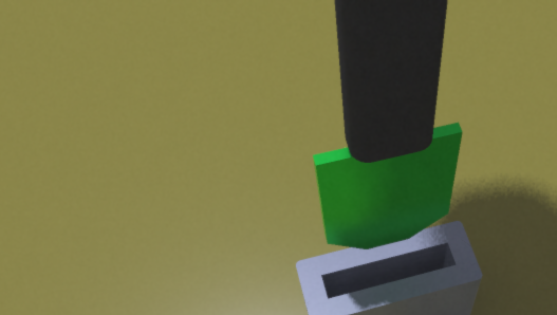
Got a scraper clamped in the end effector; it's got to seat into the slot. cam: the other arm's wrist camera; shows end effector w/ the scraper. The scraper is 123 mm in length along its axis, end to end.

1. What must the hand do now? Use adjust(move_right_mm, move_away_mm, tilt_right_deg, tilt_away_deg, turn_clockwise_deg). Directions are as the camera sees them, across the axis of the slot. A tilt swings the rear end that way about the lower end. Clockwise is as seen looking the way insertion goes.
adjust(0.6, -3.2, 0, 0, 0)

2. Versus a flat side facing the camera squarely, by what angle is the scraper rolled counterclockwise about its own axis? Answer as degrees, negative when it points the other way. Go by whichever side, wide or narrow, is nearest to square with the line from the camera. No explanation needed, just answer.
+17.2

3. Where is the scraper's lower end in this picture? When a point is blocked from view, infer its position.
(387, 242)

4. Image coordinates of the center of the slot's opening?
(389, 269)

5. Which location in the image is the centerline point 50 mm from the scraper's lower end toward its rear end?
(389, 88)

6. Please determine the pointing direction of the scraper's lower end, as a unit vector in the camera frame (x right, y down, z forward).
[-0.04, 0.46, 0.89]

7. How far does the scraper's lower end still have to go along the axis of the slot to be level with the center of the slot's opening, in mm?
7 mm

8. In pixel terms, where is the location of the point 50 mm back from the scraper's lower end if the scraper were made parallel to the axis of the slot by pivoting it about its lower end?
(389, 87)

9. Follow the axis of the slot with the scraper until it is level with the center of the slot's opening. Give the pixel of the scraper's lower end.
(386, 257)

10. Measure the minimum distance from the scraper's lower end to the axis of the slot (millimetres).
3 mm

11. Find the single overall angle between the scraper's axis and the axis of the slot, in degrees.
0.1 deg
